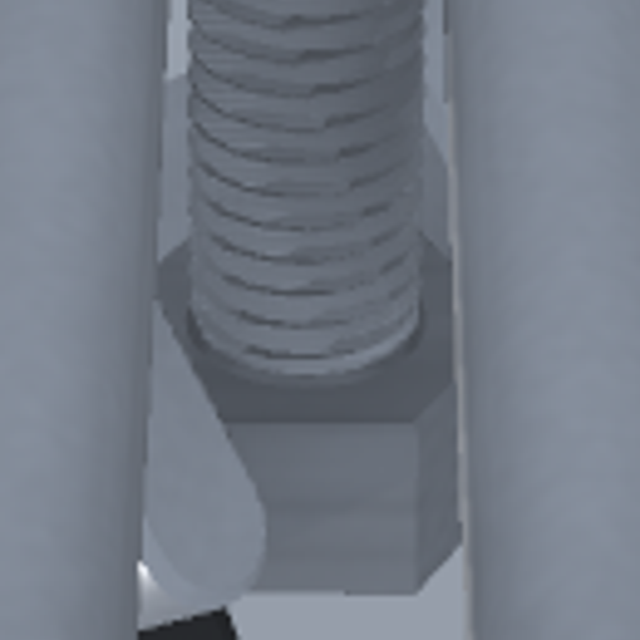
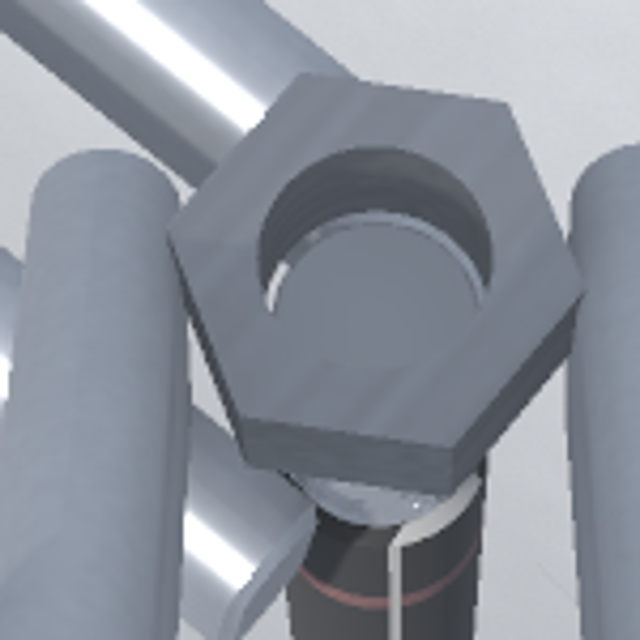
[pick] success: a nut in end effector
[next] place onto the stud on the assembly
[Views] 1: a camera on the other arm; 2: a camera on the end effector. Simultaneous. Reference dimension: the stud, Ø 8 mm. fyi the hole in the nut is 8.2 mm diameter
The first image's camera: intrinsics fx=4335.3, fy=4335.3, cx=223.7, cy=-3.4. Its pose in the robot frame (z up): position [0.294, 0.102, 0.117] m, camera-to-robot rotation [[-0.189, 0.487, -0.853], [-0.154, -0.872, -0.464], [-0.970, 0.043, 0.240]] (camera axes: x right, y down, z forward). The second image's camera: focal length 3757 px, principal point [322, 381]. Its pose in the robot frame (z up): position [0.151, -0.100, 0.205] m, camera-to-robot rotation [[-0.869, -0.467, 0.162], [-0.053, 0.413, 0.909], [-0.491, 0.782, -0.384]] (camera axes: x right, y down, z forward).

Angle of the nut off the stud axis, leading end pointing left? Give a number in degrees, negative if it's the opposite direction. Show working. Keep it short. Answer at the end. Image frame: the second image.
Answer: Leading end at [376, 317]
10 mm back along its center line: [374, 226]
If it were straight, that would be at [374, 226]
The difference has a component of 0.0 px left
At about 29.48 px/mm, that's 0.0 / 29.48 = 0.0 mm
Its tail end leans asin(0.0 / 10) = 0° that way
Answer: 0

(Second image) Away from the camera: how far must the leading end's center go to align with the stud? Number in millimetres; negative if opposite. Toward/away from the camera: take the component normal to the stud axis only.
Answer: 0.0

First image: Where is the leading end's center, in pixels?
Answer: [305, 318]

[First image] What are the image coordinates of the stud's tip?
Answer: [305, 315]

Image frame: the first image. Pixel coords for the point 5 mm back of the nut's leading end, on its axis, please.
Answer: [305, 438]

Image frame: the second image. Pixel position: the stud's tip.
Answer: [376, 318]

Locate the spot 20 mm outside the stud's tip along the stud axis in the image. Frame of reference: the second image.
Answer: [372, 122]

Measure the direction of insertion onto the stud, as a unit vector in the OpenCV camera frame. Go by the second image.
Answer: [0.02, 0.29, 0.96]

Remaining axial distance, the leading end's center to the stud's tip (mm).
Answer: 0.2 mm

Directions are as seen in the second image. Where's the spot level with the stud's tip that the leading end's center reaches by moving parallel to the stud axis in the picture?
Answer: [376, 318]

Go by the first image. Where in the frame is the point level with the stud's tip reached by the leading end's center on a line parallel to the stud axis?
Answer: [305, 315]
